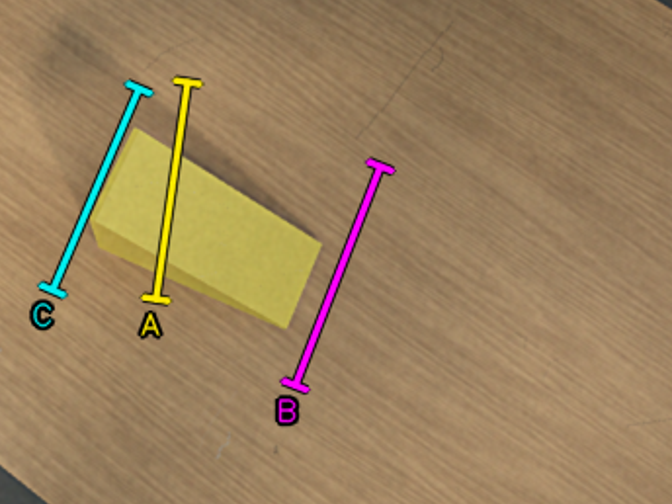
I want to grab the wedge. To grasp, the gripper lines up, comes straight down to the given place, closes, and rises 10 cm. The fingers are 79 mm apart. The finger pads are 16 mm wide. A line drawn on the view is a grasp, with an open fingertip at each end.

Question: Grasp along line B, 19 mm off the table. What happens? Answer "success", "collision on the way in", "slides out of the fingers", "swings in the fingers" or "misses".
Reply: misses
